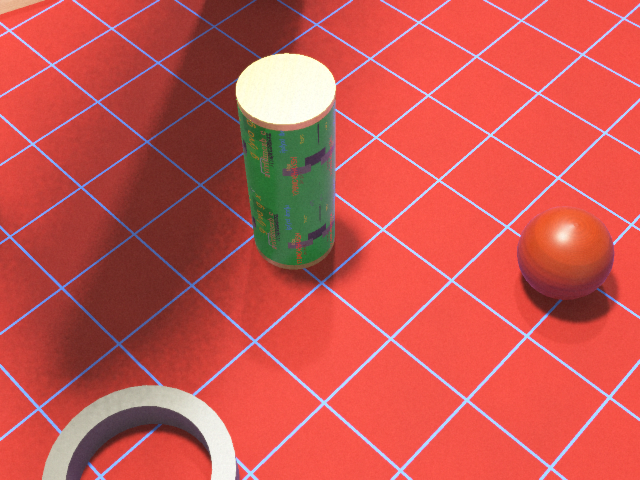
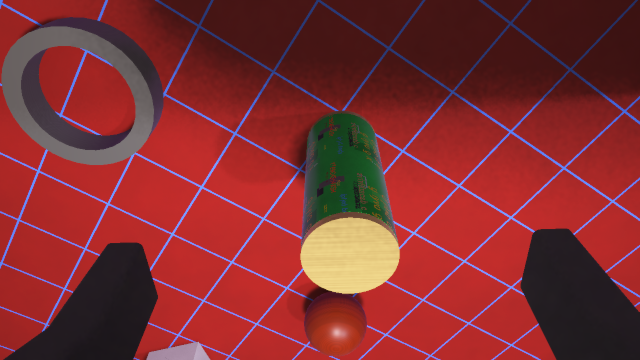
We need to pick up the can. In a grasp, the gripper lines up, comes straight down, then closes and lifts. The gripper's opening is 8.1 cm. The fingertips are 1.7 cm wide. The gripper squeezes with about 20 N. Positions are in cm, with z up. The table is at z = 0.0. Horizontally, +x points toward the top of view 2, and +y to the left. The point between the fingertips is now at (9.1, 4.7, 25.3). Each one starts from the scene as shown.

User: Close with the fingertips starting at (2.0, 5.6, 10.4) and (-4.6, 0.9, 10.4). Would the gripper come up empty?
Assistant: No.

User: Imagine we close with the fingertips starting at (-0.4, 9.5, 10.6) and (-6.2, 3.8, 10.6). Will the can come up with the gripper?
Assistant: No.

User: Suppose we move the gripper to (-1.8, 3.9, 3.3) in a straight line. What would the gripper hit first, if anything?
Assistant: The can

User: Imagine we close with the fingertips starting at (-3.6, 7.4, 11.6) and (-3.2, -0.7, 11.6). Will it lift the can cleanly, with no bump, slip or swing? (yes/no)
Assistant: no

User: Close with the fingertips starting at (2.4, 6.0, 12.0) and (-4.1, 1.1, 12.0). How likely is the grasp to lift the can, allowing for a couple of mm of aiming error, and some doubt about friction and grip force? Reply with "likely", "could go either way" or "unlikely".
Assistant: likely

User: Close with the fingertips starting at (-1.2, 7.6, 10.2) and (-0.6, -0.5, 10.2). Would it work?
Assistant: Yes.

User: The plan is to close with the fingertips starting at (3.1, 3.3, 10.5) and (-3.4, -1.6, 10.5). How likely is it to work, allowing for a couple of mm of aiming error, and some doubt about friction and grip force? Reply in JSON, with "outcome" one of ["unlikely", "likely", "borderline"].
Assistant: {"outcome": "unlikely"}

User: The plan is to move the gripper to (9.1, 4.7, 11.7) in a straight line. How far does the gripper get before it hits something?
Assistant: All the way

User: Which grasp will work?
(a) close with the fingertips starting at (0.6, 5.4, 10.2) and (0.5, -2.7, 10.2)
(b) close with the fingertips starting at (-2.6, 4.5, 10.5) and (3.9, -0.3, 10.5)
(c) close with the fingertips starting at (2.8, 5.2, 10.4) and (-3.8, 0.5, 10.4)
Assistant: (c)

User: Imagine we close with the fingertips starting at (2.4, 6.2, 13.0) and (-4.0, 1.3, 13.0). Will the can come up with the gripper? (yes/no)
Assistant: yes

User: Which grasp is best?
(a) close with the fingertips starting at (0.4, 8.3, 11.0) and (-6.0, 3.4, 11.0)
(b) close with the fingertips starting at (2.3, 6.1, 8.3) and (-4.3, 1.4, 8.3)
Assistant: (b)

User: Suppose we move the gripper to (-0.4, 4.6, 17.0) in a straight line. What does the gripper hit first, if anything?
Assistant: Nothing
